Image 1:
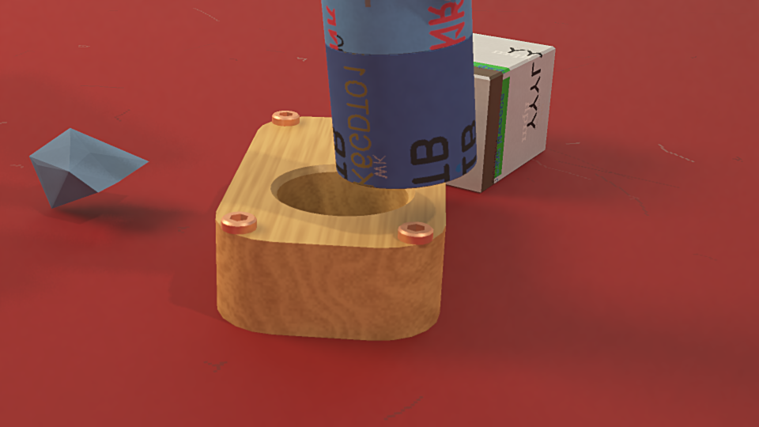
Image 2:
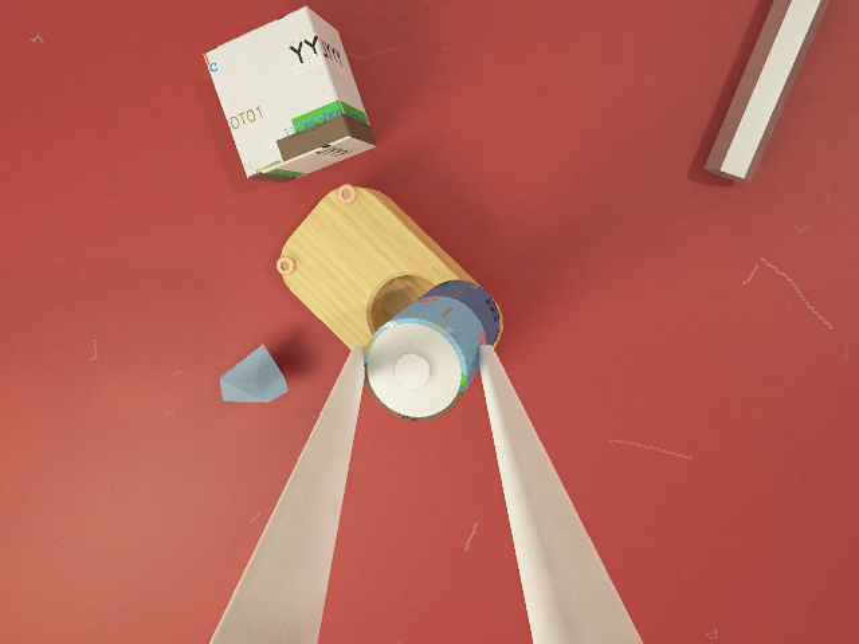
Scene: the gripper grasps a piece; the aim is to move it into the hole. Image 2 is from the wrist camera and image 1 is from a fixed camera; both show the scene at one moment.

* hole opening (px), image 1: (343, 188)
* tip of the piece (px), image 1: (406, 164)
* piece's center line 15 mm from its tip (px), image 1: (401, 85)
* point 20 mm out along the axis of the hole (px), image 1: (345, 91)
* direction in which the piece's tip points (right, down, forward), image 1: [0.07, 0.92, 0.39]
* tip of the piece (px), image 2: (458, 321)
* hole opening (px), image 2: (408, 315)
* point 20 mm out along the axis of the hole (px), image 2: (393, 325)
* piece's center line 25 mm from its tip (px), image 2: (438, 343)
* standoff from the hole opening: 11 mm
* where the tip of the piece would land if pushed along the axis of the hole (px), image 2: (463, 316)
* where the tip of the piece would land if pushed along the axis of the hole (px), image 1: (403, 217)
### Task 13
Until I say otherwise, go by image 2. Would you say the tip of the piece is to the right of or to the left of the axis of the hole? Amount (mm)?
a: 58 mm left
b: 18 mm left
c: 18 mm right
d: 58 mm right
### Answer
c
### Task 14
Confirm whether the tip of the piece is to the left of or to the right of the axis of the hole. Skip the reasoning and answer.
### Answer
right
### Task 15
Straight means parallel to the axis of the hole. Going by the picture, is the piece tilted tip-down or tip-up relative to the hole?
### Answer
tip-up
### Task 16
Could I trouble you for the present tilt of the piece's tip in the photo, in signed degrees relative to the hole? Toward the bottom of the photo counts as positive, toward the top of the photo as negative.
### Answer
-5°
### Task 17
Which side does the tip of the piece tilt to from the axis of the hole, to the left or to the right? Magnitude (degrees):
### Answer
4° right
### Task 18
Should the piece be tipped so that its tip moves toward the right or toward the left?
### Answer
Its tip should move toward the left.
